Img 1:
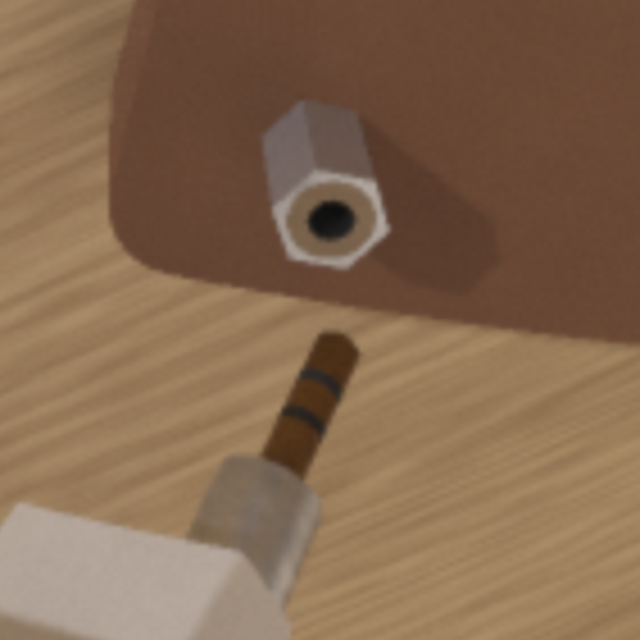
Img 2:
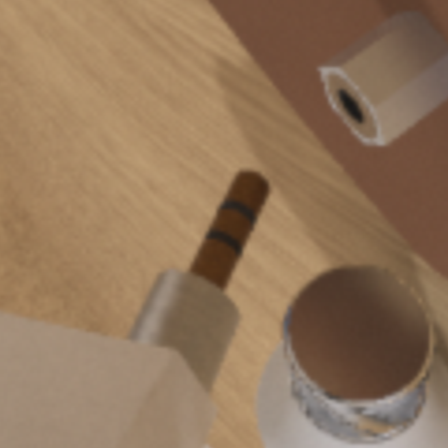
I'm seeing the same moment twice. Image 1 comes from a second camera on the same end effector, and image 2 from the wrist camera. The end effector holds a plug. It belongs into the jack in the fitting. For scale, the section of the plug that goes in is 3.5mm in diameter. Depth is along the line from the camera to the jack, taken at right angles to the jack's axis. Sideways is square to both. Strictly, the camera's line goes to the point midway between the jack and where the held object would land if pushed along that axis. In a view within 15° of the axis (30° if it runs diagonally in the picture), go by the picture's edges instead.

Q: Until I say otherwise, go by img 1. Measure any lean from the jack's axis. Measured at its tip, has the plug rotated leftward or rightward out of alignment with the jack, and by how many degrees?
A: Rightward, 32°

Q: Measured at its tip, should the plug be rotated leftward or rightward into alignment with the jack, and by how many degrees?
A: Leftward, 32°

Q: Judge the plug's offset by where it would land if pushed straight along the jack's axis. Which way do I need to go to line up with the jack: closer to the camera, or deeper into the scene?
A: Closer to the camera.

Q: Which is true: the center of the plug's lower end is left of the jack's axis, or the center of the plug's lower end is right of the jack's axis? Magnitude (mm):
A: left, 1 mm
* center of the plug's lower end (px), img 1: (340, 343)
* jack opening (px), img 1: (331, 220)
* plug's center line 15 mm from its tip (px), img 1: (265, 504)
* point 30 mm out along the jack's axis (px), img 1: (403, 498)
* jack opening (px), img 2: (351, 106)
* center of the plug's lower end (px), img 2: (255, 179)
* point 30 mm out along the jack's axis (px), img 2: (103, 290)
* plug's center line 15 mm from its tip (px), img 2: (193, 310)
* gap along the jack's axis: 13 mm
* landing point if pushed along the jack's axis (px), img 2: (358, 103)
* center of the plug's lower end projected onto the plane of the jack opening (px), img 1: (317, 238)

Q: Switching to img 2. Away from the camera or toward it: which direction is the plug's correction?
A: Away from the camera.
